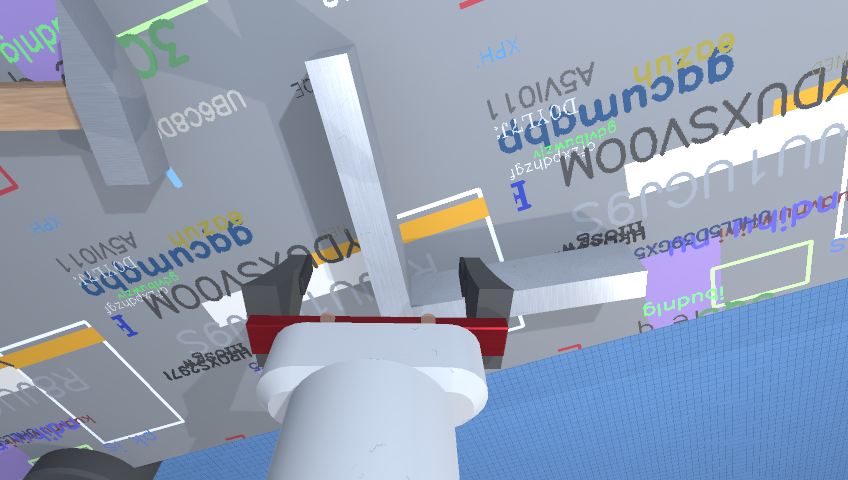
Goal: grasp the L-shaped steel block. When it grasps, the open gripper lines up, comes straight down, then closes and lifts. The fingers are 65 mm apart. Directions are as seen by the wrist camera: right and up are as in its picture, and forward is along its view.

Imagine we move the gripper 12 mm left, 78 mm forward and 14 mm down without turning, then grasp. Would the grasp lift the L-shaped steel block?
No.
